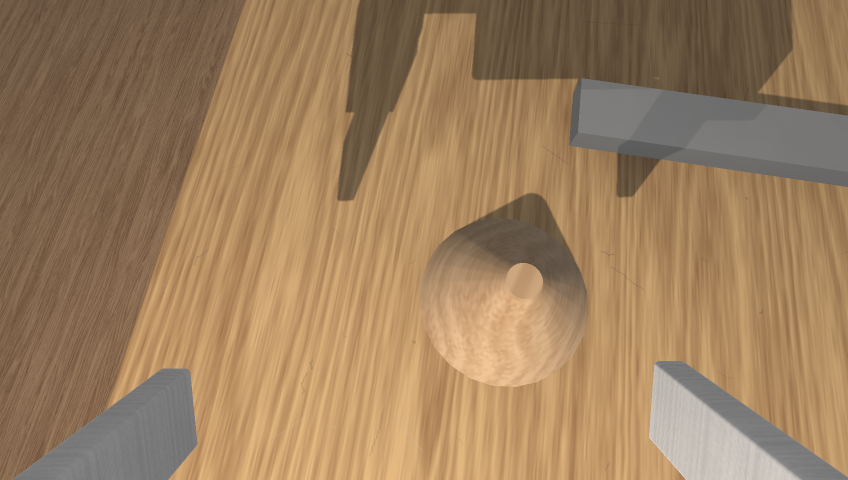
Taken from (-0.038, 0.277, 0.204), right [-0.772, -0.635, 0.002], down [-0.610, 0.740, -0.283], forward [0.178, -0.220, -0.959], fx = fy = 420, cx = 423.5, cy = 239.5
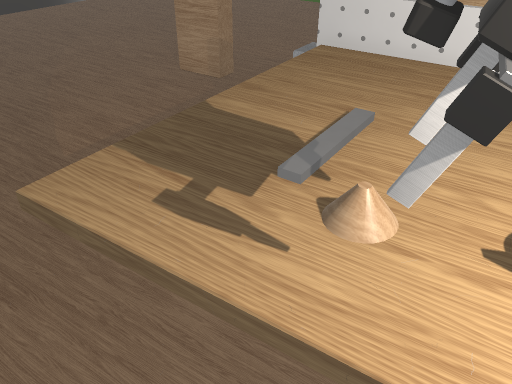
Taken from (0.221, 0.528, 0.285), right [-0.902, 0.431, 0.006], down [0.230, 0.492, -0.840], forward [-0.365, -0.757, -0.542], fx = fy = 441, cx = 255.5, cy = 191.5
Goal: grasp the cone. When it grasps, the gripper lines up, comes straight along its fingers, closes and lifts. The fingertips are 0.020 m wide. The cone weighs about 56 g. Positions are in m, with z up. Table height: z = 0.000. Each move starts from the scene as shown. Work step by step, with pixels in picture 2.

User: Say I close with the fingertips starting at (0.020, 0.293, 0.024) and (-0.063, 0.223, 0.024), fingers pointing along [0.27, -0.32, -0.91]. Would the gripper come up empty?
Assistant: Open fingertips: (344, 256) and (370, 195)
Their height above the table: 0.024 m
Way in: a finger hits the cone at (373, 189).
Answer: Yes.

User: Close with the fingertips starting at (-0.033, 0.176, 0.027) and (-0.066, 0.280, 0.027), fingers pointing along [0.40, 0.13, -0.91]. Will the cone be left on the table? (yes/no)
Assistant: Open fingertips: (323, 178) and (409, 221)
Their height above the table: 0.027 m
Way in: clear.
The fingers overlap it by 0.018 m from their tips.
They meet a corner or a slope.
That's too steep for friction to hold.
Answer: yes
